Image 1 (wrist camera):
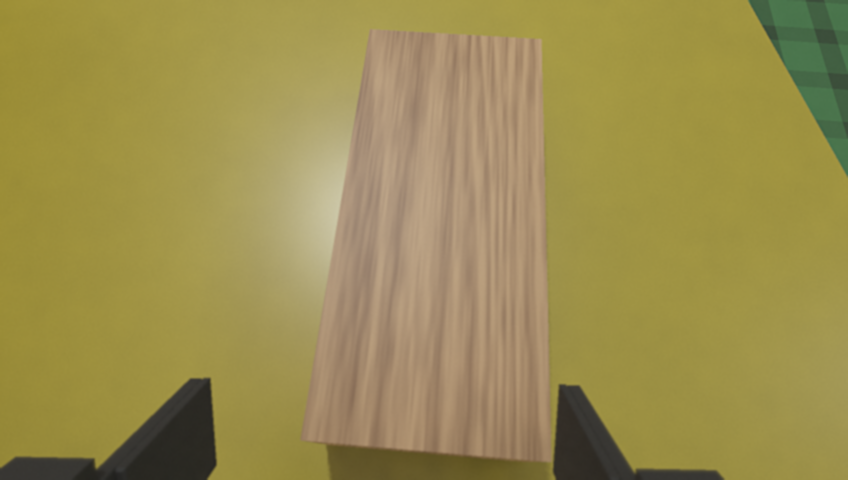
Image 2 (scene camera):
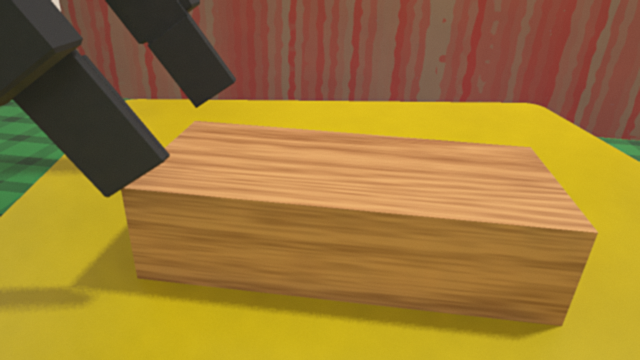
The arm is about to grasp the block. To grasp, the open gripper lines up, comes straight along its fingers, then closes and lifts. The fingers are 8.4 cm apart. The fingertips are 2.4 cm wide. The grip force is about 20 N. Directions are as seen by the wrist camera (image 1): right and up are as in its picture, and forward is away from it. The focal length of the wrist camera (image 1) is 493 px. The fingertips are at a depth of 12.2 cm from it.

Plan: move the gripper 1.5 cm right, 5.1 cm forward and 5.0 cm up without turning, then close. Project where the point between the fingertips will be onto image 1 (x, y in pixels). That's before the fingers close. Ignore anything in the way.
[439, 227]

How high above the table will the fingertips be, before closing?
1.5 cm

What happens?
It's held firmly, and lifts cleanly.

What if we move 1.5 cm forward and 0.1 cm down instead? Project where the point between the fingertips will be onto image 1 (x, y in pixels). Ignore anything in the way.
[388, 407]

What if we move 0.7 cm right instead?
[411, 424]
